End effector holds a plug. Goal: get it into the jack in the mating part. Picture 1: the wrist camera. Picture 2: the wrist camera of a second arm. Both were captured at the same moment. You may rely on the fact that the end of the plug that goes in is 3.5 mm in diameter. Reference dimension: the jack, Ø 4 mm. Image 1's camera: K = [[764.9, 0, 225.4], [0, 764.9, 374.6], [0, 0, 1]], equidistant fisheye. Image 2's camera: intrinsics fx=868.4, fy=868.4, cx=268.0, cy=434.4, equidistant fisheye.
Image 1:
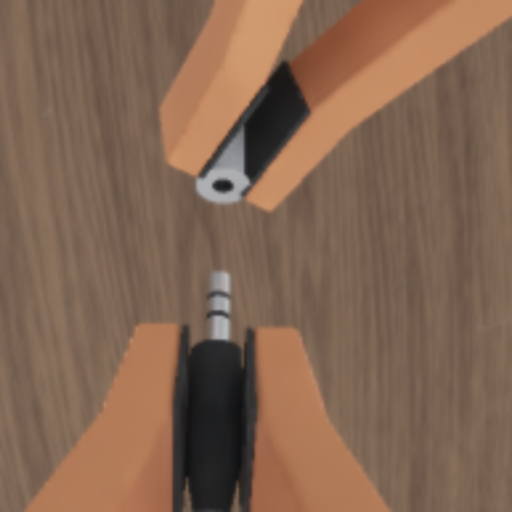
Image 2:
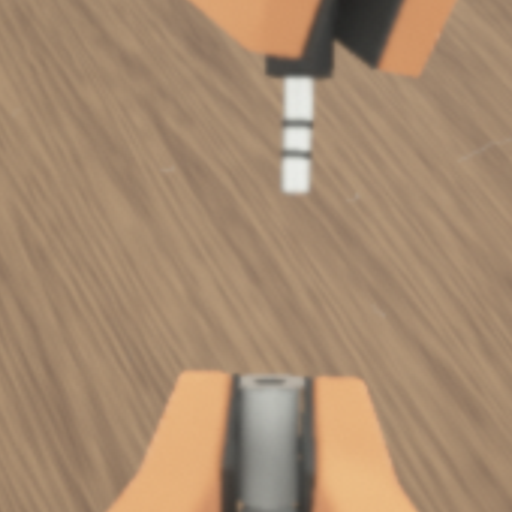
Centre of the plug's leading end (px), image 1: (219, 275)
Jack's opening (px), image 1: (223, 185)
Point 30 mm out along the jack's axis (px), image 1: (219, 331)
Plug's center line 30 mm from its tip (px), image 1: (213, 453)
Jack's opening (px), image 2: (269, 381)
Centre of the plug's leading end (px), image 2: (295, 195)
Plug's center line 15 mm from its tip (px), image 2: (299, 66)
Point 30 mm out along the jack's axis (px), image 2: (272, 133)
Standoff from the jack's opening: 22.4 mm
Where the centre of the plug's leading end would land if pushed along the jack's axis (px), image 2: (292, 388)
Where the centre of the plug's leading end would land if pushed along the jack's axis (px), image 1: (222, 168)
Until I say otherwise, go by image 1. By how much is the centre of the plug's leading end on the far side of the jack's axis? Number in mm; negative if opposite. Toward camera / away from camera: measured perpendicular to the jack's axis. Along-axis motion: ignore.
-4.7
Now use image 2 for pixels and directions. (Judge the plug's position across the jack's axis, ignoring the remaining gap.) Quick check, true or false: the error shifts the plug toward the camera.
True
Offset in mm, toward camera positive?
3.8 mm
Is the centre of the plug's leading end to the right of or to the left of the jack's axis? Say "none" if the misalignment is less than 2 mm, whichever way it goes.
Right
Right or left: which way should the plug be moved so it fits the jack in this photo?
left
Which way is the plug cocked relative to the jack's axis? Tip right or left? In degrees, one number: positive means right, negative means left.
-1.2
